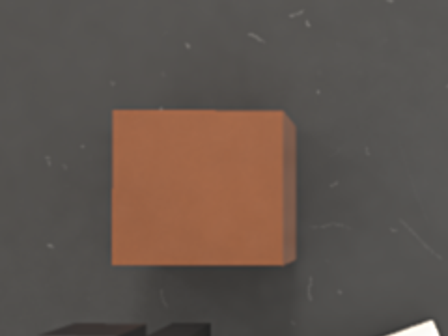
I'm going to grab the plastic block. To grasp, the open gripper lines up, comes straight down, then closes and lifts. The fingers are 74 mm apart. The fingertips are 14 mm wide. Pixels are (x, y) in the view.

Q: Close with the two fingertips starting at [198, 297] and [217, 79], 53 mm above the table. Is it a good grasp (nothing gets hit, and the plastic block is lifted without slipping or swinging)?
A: No.
